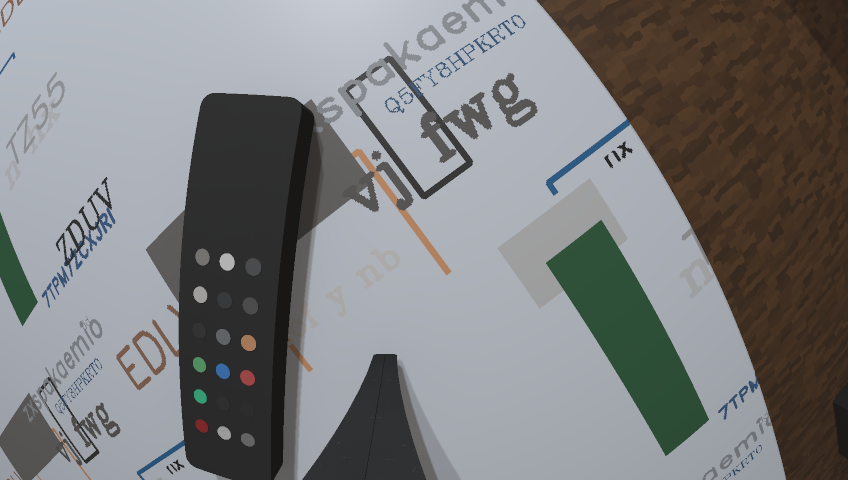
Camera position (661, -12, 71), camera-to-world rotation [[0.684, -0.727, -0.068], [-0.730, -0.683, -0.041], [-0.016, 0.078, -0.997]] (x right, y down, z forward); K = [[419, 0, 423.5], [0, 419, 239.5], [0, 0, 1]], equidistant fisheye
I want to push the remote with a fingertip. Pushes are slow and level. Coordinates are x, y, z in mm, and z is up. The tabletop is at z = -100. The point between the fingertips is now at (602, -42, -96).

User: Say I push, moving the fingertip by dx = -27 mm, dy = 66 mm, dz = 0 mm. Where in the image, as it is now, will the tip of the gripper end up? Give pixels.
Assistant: (236, 297)

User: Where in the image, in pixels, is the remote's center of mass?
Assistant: (234, 304)

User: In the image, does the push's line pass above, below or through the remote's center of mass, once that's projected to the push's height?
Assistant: Through it

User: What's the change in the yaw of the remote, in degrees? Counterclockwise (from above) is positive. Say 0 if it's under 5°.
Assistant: 0
